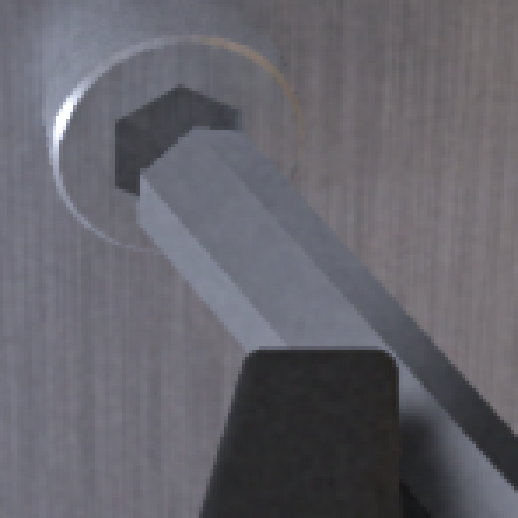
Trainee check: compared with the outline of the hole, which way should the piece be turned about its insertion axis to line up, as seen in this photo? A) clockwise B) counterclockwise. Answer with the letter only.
A
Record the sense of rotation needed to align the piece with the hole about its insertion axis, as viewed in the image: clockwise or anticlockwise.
clockwise
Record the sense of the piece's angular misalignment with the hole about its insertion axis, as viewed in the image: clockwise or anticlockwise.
anticlockwise
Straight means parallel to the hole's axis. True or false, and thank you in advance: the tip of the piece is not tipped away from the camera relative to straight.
True
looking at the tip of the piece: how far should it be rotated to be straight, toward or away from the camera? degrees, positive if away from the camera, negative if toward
+20°
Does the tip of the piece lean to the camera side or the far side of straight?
It leans to the camera side, by 20°.
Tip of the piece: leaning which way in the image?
Left
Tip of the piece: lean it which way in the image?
Right
